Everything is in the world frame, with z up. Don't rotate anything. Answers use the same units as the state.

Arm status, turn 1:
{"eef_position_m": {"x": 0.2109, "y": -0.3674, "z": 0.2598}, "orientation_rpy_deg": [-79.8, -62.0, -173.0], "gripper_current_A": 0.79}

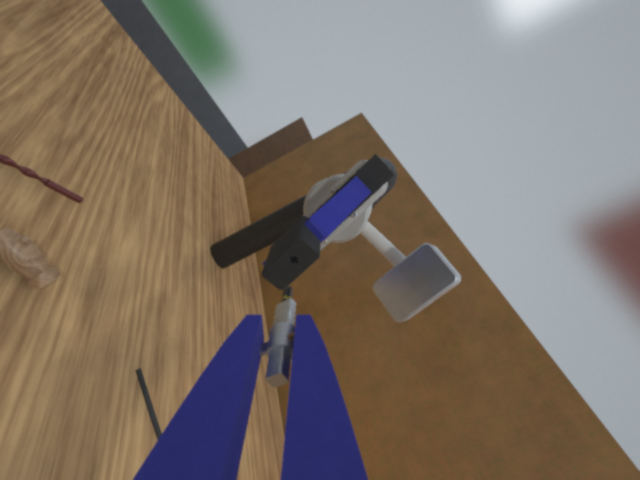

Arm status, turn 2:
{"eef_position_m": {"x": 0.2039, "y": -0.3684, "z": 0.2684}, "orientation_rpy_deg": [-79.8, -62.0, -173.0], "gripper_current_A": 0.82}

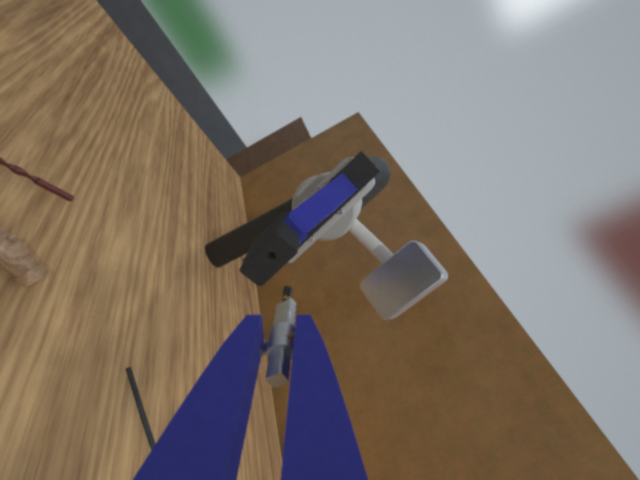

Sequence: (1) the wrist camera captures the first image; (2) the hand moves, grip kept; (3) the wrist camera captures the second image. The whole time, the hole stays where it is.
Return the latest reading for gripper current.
0.82 A
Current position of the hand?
{"x": 0.2039, "y": -0.3684, "z": 0.2684}
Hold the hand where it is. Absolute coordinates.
{"x": 0.2039, "y": -0.3684, "z": 0.2684}
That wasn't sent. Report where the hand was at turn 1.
{"x": 0.2109, "y": -0.3674, "z": 0.2598}
